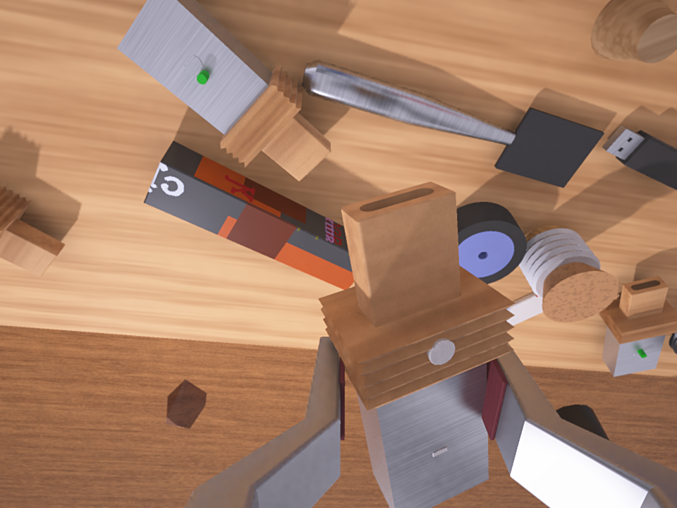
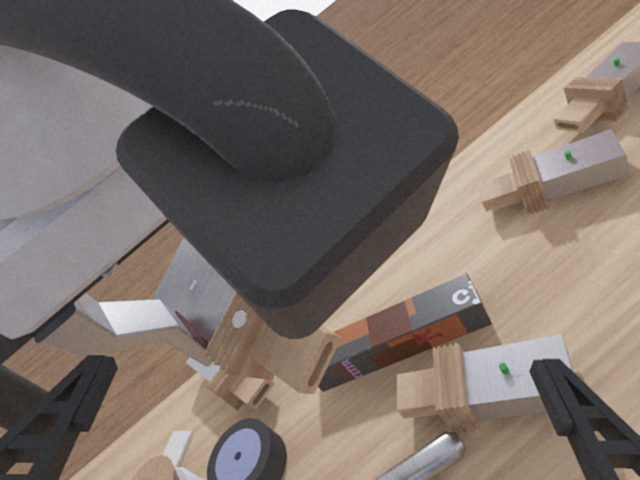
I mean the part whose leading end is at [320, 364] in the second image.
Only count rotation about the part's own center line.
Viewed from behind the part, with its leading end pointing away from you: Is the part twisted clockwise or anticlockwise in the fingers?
Clockwise
